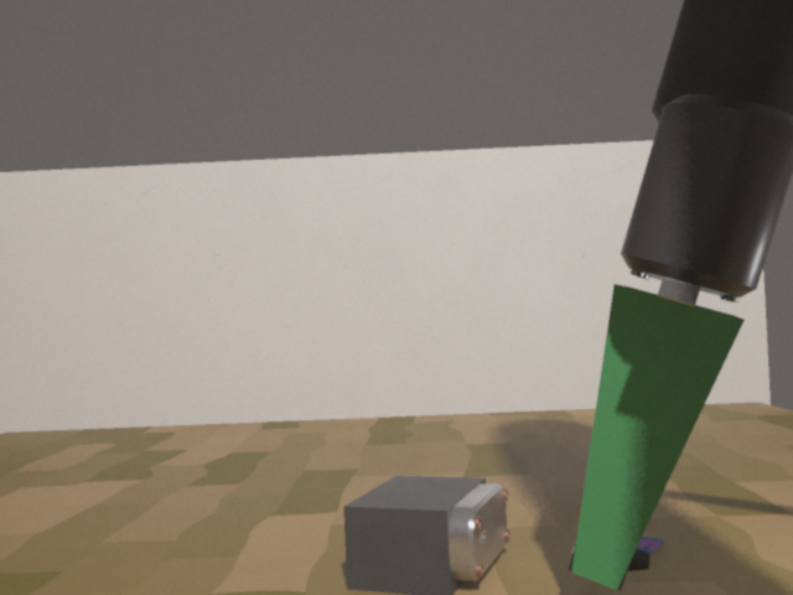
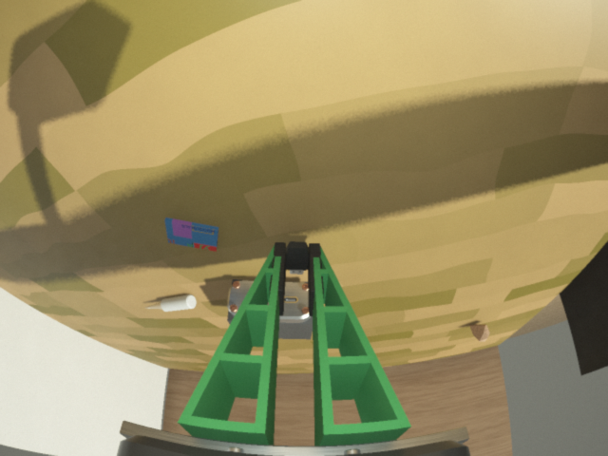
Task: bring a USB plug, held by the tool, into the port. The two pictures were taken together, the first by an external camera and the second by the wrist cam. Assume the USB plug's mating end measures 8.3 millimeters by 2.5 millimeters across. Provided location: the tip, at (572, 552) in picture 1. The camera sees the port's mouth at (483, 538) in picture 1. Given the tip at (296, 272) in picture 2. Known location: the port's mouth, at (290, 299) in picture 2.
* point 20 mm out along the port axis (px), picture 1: (533, 540)
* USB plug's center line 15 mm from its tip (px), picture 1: (613, 557)
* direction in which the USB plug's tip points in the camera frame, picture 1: [-0.94, 0.00, 0.35]
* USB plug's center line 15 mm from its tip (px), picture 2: (297, 258)
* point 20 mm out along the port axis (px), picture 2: (290, 287)
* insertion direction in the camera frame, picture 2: [-0.03, 0.60, 0.80]
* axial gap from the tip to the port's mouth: 35 mm
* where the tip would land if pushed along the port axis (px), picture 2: (296, 296)
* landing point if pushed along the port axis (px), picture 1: (481, 547)

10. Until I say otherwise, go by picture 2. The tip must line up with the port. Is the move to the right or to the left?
left

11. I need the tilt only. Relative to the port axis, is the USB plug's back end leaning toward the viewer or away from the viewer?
away

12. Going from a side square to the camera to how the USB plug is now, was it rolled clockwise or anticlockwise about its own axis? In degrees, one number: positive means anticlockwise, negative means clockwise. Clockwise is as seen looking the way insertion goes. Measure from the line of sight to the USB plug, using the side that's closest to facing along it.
+1

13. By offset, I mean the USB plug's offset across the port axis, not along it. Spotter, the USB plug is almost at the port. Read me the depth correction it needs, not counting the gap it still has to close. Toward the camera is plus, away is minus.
+2 mm
